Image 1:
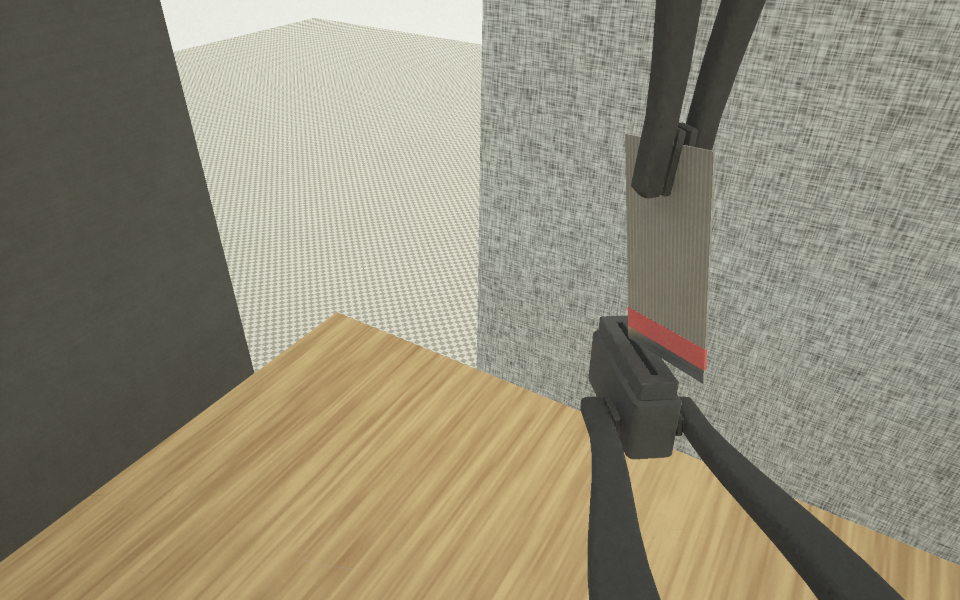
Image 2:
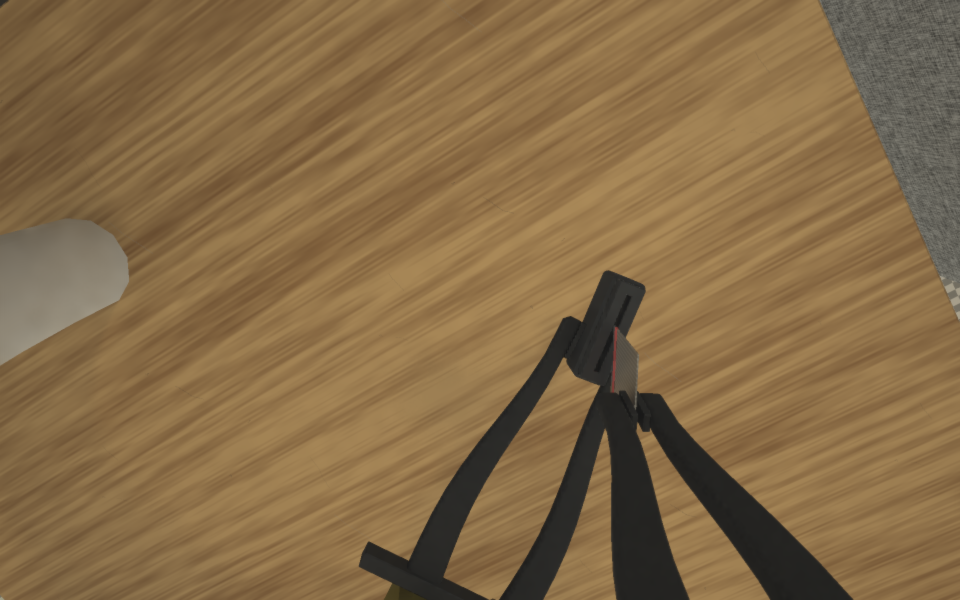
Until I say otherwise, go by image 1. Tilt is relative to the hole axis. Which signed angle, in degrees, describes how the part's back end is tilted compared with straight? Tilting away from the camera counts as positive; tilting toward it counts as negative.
-3.2°
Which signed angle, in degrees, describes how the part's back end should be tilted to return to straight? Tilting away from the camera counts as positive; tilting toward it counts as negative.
+3.2°
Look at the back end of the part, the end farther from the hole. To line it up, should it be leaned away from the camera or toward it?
Away
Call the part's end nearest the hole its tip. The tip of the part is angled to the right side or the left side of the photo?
It is angled to the right side.
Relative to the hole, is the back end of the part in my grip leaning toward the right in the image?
No
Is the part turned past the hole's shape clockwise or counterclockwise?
counterclockwise
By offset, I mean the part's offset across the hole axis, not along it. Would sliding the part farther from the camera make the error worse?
No
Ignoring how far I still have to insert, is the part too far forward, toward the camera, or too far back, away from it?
It's too far forward.
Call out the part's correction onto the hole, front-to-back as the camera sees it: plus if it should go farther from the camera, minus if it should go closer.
+7.9 mm
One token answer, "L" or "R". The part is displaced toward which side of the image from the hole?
R
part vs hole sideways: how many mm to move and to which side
7.9 mm, left
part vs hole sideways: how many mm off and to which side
7.9 mm, right
